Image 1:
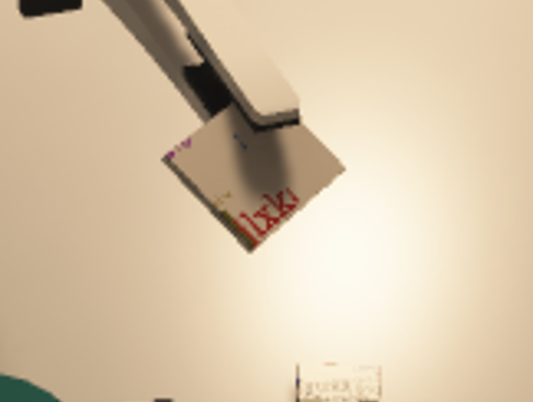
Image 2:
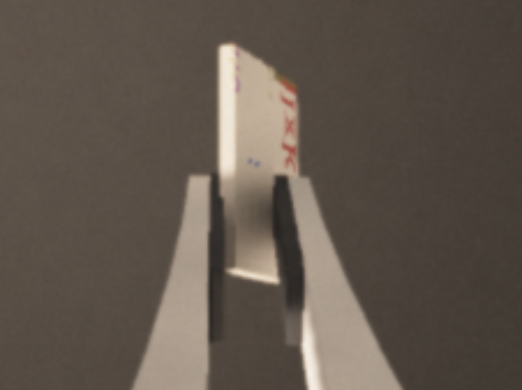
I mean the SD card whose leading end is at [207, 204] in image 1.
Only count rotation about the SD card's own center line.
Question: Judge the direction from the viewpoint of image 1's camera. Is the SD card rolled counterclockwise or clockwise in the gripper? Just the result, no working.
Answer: Clockwise

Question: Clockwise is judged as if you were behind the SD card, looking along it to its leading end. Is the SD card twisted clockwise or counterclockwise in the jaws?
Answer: Counterclockwise
